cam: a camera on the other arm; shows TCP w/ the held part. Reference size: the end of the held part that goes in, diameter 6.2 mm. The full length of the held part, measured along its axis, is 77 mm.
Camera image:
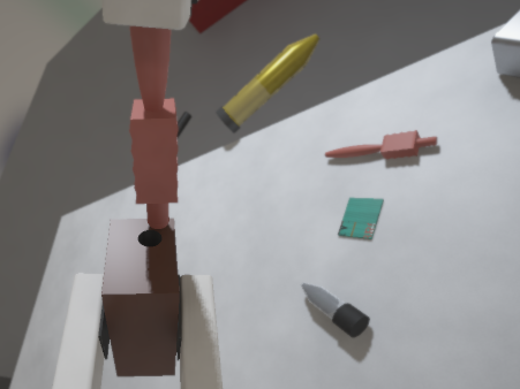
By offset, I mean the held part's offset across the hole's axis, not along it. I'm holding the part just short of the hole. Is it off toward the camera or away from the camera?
It's off away from the camera.

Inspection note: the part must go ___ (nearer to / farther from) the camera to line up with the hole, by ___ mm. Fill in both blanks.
Nearer to, 5 mm

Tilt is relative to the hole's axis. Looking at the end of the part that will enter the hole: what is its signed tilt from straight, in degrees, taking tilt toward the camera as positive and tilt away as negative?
8°

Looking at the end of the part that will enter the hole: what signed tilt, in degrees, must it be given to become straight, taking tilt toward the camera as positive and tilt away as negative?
-8°

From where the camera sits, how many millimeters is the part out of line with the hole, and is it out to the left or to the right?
2 mm, to the right
